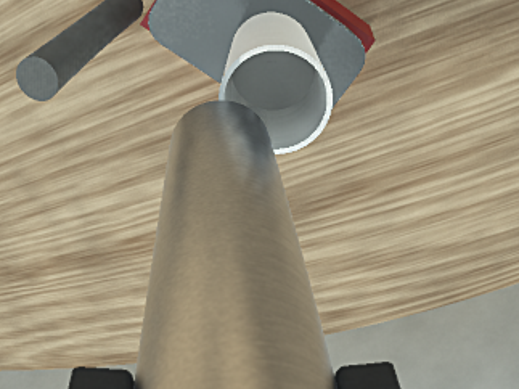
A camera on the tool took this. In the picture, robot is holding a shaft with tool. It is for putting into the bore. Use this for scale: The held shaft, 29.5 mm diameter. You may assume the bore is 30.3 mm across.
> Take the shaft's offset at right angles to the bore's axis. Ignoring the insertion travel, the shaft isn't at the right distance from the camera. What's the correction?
Bring it closer to the camera.
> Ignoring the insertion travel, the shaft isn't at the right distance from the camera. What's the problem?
It's too far from the camera.
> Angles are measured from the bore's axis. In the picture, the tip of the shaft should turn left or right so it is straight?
right
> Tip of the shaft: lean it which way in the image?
Right
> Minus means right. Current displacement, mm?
15 mm
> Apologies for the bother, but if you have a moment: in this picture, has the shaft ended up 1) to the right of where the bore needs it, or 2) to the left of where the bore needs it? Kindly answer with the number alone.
2
